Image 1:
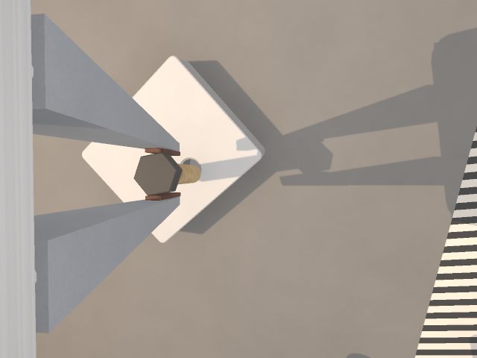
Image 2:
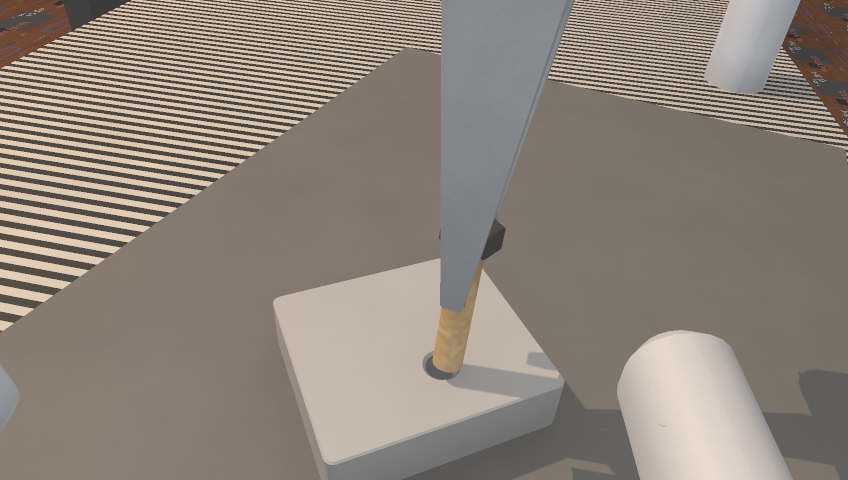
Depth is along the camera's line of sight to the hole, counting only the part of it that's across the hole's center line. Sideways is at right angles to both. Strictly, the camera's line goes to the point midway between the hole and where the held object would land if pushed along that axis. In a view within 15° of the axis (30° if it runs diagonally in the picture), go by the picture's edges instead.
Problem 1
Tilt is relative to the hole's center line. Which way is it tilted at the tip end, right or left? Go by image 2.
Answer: left
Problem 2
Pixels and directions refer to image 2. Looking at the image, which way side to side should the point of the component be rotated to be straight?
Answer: Right
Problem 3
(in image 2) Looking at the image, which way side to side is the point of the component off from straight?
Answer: Left
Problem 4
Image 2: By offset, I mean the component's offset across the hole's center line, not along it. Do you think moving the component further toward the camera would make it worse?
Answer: Yes
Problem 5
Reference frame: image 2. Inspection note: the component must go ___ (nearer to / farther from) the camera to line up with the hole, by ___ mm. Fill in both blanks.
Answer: Farther from, 3 mm
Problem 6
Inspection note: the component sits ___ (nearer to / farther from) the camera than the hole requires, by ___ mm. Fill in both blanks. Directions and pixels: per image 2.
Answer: Nearer to, 3 mm
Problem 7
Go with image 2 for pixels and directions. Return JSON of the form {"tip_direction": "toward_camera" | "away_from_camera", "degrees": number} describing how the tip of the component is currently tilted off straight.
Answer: {"tip_direction": "toward_camera", "degrees": 10}
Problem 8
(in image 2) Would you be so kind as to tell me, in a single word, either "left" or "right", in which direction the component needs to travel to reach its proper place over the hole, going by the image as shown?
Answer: left
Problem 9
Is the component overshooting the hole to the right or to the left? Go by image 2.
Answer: right
